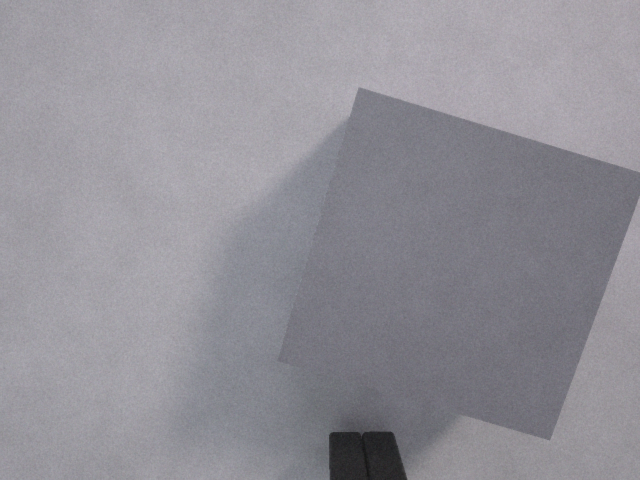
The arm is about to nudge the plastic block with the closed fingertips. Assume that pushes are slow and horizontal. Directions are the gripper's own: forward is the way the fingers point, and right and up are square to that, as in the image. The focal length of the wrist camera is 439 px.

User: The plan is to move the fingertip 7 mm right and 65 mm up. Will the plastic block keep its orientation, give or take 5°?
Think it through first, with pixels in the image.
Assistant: The push goes from (361, 459) to (384, 236).
In the image, it goes mostly up.
The center of mass is at (438, 260). Projected to the push's height, it's at (428, 254).
The push's line passes left of the center of mass.
Pushing up, left of the center of mass, turns it clockwise.
Answer: No.
